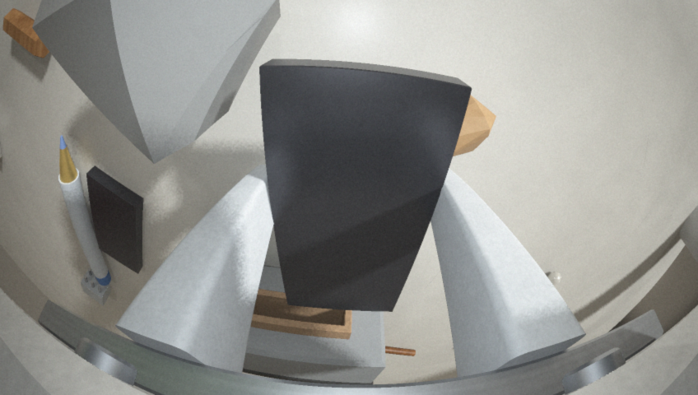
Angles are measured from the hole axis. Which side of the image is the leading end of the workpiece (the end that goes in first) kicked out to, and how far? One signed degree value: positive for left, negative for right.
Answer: -1.8°
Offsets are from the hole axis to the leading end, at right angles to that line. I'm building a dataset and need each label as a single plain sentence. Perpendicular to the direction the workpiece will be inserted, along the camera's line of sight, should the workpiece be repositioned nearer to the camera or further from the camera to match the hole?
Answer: It should be repositioned further from the camera.
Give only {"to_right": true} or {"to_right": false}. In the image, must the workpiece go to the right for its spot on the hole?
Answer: {"to_right": false}
